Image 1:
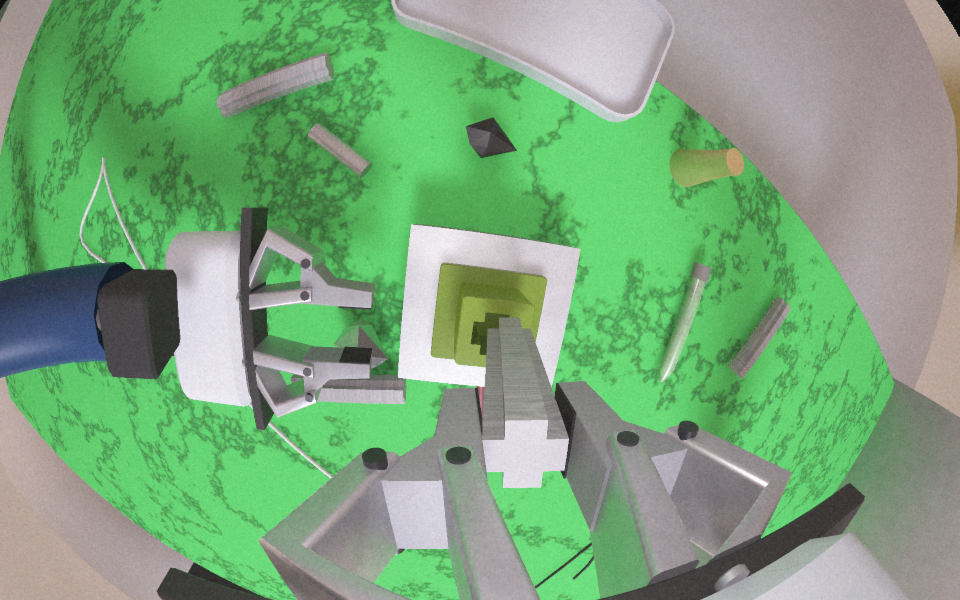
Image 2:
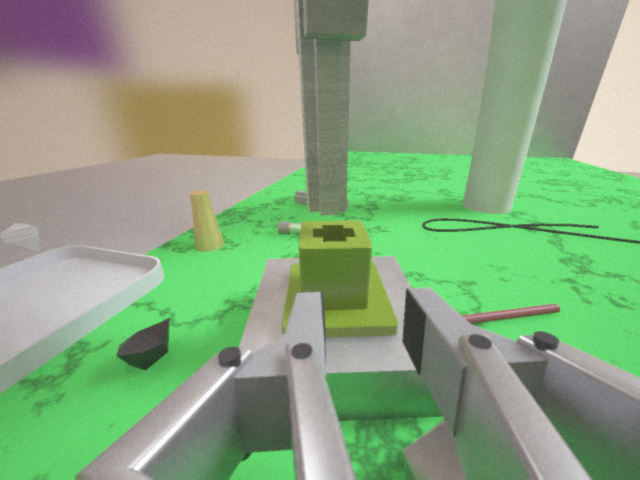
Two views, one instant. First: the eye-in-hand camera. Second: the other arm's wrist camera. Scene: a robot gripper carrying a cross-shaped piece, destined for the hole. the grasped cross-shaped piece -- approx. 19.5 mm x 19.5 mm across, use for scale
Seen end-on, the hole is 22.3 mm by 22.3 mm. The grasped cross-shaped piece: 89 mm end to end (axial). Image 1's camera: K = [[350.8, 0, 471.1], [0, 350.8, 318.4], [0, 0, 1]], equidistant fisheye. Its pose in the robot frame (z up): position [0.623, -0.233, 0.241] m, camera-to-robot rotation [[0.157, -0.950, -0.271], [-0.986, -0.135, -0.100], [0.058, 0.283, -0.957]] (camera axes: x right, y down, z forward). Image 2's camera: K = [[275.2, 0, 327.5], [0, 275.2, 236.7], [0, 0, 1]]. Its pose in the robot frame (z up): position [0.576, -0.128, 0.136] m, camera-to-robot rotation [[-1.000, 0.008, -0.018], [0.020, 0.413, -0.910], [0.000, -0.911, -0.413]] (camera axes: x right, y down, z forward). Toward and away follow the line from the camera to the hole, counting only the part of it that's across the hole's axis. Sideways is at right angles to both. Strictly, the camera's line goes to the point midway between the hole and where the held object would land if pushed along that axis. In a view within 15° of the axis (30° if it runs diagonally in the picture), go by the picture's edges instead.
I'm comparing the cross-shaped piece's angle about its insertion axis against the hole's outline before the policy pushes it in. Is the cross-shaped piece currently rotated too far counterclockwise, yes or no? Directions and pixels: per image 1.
Yes.

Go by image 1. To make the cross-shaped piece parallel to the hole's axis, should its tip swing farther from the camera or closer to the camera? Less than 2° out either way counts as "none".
Closer

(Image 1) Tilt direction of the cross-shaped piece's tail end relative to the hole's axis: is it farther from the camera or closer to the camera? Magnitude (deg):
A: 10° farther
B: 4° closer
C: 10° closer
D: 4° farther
B

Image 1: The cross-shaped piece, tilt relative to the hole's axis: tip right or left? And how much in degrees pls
5° right

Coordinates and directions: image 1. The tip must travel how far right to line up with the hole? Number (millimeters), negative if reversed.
-6

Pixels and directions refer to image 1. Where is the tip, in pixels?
(508, 338)

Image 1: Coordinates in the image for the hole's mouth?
(494, 335)

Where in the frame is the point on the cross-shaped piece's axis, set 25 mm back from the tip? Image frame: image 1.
(511, 357)

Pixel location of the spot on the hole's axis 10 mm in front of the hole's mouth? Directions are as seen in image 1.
(496, 342)

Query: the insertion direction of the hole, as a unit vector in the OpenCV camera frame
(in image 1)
[-0.06, -0.28, 0.96]

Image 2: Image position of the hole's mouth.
(333, 232)

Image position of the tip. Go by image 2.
(326, 206)

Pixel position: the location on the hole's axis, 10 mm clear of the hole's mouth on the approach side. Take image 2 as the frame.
(333, 215)

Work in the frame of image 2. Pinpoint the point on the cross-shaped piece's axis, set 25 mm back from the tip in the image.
(325, 159)

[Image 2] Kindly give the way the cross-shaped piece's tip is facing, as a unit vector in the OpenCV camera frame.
[0.01, 0.85, 0.52]

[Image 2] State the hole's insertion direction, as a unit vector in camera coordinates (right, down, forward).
[0.00, 0.91, 0.41]

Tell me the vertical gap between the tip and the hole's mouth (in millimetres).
13

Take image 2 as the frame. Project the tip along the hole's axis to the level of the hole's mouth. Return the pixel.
(326, 229)

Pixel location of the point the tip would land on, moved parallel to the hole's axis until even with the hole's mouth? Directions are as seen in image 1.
(504, 329)
